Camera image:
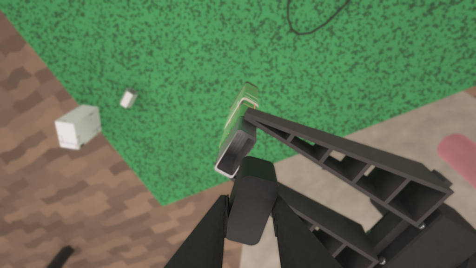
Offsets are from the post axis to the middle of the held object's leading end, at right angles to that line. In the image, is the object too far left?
No
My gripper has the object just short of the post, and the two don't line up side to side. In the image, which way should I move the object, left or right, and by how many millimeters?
Left, 9.3 mm
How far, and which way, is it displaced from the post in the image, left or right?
9.3 mm right
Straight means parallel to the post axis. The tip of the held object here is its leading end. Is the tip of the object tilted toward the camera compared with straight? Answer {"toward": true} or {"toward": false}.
{"toward": false}
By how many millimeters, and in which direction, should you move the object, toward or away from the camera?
6.1 mm toward the camera
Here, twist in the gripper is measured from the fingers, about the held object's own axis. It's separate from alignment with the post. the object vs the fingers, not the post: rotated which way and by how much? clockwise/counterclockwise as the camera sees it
clockwise, 18°
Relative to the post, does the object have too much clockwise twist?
No.
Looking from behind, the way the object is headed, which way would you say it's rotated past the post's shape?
Counterclockwise.
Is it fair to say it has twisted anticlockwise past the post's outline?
Yes
